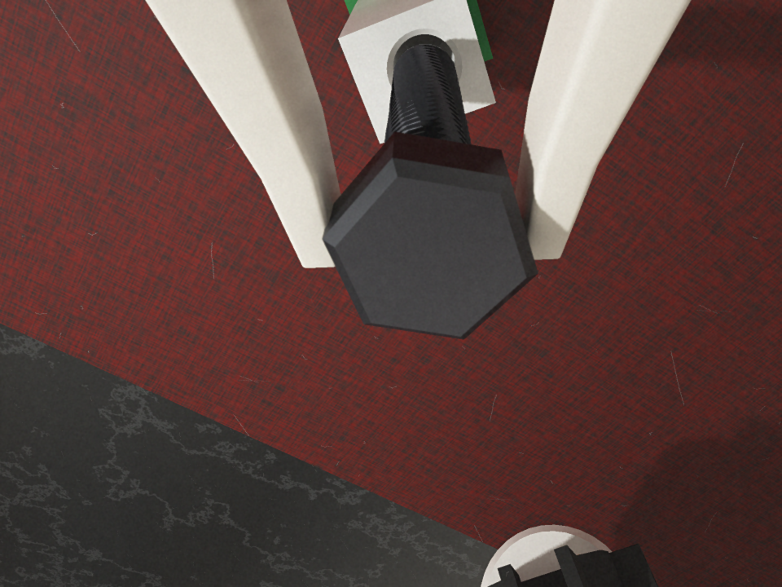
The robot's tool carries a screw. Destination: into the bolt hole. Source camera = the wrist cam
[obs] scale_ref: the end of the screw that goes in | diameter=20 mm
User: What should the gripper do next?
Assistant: It's lined up and straight, so guide it straight in.

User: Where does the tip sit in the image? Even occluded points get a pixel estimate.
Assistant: (424, 76)

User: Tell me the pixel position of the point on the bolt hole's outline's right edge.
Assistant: (455, 68)

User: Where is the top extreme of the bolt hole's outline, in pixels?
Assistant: (425, 35)

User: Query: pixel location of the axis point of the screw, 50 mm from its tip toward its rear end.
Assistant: (426, 129)

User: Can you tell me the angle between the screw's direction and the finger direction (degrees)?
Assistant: 65 degrees

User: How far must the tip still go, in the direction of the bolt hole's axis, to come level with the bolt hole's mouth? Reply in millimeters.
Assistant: Hard to tell from nearly end-on: roughly 1 to 24 mm. A look from the side would help.

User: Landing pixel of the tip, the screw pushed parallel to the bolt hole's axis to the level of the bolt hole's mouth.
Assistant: (424, 68)
